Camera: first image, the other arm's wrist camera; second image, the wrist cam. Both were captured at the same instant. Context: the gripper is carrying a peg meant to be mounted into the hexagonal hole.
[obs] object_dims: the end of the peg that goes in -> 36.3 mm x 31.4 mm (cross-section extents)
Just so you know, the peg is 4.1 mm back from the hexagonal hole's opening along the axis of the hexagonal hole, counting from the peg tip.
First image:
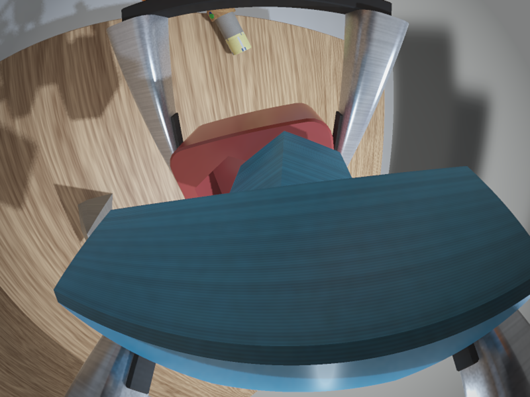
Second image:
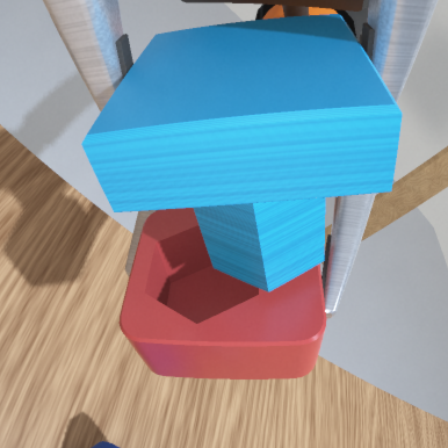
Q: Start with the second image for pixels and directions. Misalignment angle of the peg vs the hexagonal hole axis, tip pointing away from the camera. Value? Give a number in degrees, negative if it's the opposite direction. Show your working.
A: If it were straight, the peg would be seen about 40° from end-on
It's seen about 40° from end-on
Its rear end leans 40 - 40 = 0°
=> 0
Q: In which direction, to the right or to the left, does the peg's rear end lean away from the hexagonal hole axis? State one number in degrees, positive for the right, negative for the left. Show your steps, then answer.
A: Tip at (268, 240)
50 mm back along its center line: (245, 87)
If it were straight, that would be at (264, 86)
The difference has a component of 19.5 px to the left
At about 4.7 px/mm, that's 19.5 / 4.7 = 4.1 mm
Its rear end leans asin(4.1 / 50) = 5° that way, so its tip points to the right
=> -5
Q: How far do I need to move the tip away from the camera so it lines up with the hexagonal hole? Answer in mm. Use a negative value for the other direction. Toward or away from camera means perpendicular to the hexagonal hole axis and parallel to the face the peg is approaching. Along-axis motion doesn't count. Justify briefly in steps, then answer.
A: The second image: tip at (268, 240), hexagonal hole at (203, 267)
The first image: tip at (293, 183), hexagonal hole at (243, 201)
Let g be the gap along the axis, d the offset away from the second image's camera, and s the offset to the right in the second image
s ≈ 20.0 mm
In the second image it looks 3.3 mm out along the axis: 0.6 g + 0.79 d - 0.12 s = 3.3
In the first image it looks -8.5 mm out along the axis: 0.6 g - 0.68 d - 0.41 s = -8.5
Solving: g = 4.1 mm, d = 4.1 mm
=> -4.1
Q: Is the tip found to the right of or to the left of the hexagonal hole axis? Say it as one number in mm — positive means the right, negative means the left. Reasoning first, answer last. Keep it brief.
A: Tip at (268, 240), hexagonal hole at (203, 267)
Gap along the axis ≈ 4.1 mm
Pushed straight in, it lands at (268, 249)
Its miss has a component of 66.8 px to the right
Scale that way ≈ 3.34 px/mm
Offset = 66.8 / 3.34 = 20.0 mm
=> 20.0
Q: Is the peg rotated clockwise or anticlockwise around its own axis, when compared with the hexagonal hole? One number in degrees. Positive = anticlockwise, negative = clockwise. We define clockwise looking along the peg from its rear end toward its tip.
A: 0
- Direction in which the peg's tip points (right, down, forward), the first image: [0.10, -0.60, 0.80]
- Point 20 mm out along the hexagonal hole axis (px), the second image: (192, 221)
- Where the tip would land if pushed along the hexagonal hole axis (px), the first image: (292, 176)
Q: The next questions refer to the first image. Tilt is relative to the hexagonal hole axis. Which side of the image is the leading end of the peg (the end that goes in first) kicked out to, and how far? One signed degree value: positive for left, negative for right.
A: -5°
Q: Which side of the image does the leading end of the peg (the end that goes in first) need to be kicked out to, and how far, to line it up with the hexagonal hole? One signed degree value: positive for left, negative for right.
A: 5°
